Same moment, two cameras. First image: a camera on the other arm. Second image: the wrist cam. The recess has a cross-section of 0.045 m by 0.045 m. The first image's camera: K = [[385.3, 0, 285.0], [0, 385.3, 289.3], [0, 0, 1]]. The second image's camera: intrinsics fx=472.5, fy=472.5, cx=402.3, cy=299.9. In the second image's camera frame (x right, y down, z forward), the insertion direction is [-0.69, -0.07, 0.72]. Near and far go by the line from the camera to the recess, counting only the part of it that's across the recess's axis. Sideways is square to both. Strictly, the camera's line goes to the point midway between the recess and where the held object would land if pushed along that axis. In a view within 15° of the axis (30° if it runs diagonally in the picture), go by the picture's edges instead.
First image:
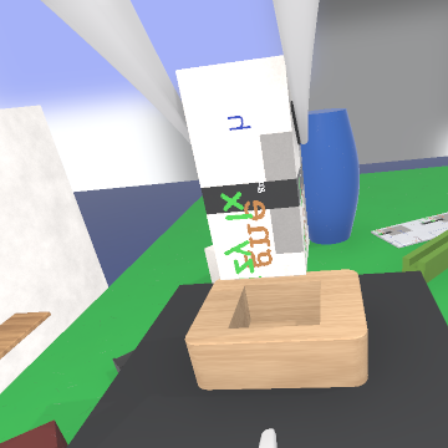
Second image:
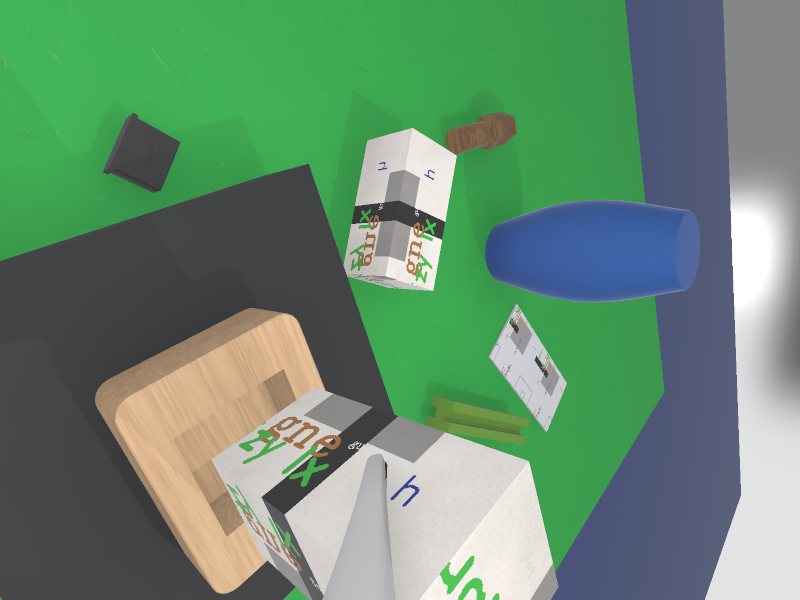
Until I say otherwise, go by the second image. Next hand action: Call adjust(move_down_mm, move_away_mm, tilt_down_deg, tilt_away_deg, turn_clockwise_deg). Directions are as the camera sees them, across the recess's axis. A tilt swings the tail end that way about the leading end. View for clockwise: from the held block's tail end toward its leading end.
adjust(0.7, 1.8, 0, 0, 0)
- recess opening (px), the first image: [278, 302]
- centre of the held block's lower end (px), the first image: [268, 260]
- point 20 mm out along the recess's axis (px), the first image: [273, 269]
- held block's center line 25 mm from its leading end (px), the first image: [261, 211]
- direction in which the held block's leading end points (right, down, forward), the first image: [0.11, 0.88, 0.47]
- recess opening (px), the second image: [256, 450]
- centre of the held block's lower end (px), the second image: [288, 467]
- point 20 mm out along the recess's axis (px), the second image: [283, 466]
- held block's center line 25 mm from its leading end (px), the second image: [331, 493]
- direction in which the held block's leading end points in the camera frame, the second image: [-0.69, -0.06, 0.72]
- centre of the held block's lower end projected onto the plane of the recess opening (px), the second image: [253, 446]
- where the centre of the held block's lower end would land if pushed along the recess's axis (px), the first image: [274, 303]
